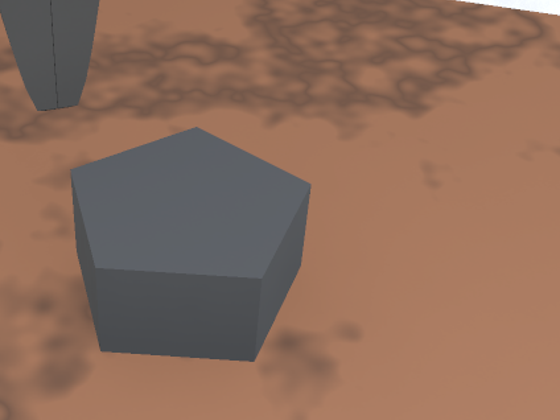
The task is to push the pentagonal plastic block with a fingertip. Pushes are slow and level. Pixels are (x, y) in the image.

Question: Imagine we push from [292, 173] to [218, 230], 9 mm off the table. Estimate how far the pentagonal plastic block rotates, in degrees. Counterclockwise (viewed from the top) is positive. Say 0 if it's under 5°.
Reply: 0
